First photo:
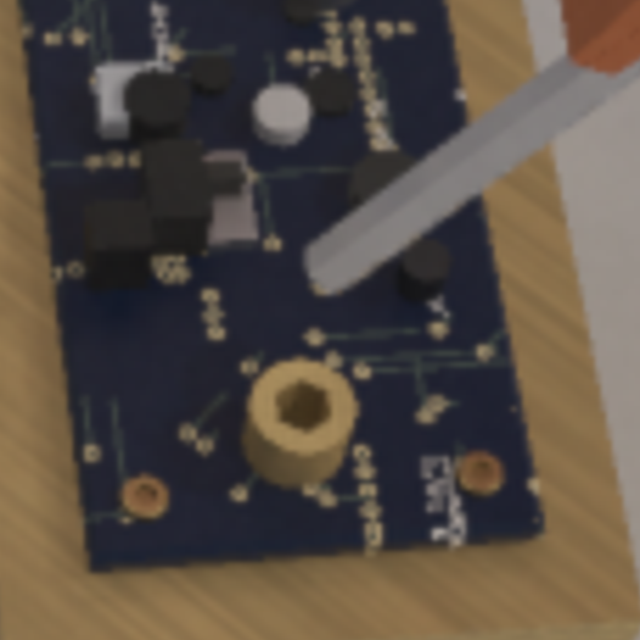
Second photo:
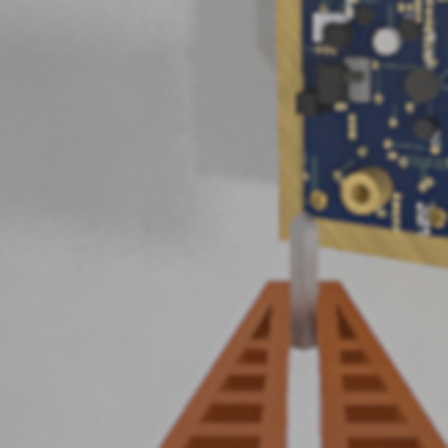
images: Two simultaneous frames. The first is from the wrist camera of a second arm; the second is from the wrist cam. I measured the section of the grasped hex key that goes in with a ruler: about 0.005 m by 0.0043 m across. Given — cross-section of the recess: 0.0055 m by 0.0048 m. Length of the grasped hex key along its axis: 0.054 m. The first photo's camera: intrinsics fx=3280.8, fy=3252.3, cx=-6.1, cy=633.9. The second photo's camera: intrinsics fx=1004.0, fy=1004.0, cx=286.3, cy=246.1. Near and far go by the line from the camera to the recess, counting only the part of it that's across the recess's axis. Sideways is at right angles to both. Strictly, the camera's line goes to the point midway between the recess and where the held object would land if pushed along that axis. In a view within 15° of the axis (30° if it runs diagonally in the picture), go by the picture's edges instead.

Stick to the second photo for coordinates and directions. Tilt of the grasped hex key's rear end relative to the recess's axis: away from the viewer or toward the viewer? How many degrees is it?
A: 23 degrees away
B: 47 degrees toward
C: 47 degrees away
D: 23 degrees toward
D
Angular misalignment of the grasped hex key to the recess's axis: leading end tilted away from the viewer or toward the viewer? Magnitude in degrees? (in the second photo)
23 degrees away
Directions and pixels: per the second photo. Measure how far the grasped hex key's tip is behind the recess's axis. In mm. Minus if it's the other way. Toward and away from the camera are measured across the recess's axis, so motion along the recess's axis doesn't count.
1
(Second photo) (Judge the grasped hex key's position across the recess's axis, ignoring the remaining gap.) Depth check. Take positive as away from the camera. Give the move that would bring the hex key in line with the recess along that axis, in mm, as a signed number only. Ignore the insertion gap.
-1
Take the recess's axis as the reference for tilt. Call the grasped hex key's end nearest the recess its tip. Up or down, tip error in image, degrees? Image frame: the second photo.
Up 17°
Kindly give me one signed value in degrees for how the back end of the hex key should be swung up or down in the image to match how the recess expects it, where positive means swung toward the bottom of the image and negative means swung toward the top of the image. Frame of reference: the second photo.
-17°
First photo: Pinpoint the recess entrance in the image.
(303, 406)
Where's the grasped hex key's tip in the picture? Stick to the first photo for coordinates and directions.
(325, 269)
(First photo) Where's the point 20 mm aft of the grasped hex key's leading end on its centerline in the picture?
(479, 155)
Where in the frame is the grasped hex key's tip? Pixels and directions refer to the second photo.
(304, 222)
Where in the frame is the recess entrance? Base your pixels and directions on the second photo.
(360, 193)
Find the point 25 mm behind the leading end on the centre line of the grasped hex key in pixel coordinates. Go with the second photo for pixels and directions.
(303, 268)
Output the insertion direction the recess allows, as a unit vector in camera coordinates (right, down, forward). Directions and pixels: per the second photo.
[0.50, -0.28, 0.82]
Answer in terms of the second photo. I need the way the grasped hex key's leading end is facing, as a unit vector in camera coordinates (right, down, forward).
[0.02, -0.36, 0.93]
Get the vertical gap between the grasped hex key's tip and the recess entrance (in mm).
25
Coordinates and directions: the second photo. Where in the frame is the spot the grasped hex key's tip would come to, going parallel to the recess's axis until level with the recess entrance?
(355, 194)
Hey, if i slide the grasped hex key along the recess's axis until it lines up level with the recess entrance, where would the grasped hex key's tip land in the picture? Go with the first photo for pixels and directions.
(289, 410)
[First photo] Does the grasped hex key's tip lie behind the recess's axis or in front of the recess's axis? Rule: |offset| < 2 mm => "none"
none
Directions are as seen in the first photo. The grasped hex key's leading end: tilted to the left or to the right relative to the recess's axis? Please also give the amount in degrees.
28 degrees left
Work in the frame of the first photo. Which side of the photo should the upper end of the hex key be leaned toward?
The left.
